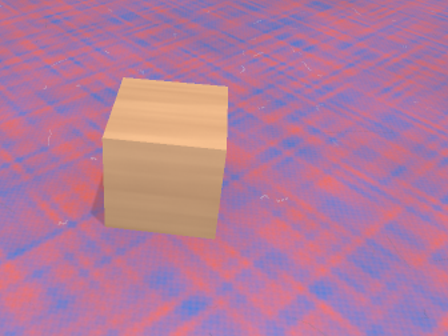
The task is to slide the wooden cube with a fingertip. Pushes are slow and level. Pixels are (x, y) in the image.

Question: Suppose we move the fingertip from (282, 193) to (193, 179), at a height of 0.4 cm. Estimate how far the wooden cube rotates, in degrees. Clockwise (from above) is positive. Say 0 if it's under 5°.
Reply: -23

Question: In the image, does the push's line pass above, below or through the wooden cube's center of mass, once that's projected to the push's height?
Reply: Above it

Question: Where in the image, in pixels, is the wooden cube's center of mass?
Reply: (167, 155)

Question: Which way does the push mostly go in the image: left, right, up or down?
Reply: left
